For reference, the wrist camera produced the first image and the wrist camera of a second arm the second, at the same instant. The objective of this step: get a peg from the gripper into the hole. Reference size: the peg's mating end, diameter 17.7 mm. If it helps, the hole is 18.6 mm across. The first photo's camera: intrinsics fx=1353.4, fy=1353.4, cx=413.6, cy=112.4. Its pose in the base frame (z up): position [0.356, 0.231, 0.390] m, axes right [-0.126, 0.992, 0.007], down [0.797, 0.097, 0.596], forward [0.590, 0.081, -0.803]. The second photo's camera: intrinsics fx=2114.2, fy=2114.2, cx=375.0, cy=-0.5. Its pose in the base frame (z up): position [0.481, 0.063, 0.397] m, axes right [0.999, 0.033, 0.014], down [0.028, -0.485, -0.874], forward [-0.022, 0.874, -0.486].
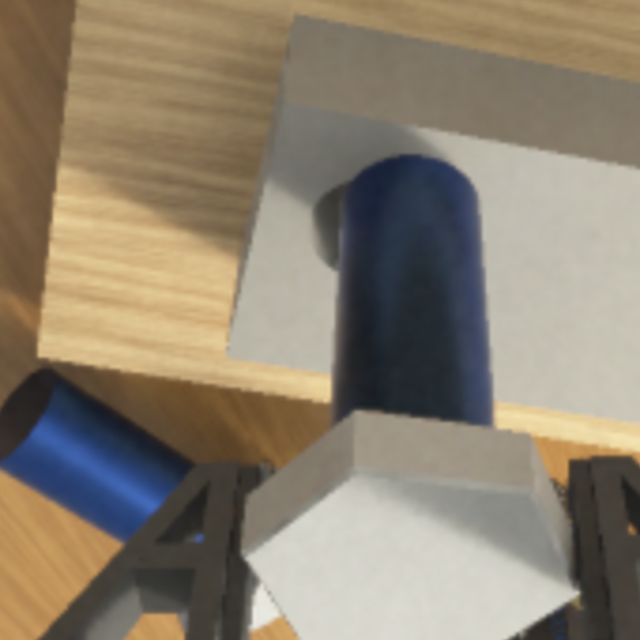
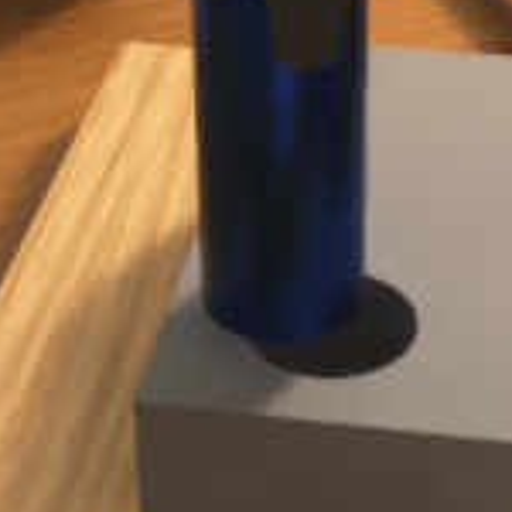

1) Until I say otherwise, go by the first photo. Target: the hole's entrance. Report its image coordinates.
(379,231)
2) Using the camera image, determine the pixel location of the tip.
(410,209)
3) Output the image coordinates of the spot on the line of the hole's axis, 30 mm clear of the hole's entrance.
(376,409)
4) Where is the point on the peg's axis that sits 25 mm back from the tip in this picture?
(411,355)
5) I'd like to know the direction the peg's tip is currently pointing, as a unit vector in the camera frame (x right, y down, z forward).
[-0.01, -0.60, 0.80]
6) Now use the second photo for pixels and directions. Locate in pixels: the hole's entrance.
(331,322)
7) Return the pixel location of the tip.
(282,291)
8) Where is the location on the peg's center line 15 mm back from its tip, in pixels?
(281,175)
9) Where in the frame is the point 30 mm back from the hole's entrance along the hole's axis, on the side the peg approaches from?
(332,81)
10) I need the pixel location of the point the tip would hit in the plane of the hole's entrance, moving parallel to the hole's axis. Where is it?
(282,301)
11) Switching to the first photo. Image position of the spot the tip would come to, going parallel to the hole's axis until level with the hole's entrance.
(410,202)
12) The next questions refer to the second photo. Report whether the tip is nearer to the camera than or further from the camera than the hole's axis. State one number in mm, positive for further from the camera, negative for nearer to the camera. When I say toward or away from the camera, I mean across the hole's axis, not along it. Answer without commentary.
3.7
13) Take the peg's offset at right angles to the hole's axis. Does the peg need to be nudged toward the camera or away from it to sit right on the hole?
Toward it
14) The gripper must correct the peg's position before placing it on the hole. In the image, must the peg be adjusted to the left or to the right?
To the right
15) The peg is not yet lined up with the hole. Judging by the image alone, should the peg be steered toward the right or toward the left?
Toward the right
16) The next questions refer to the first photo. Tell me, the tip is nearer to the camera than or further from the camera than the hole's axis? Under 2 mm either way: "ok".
Nearer
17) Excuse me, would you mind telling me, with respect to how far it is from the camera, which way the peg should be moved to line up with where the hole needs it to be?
Farther from the camera
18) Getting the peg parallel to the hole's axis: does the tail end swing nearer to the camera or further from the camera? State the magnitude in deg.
0 degrees
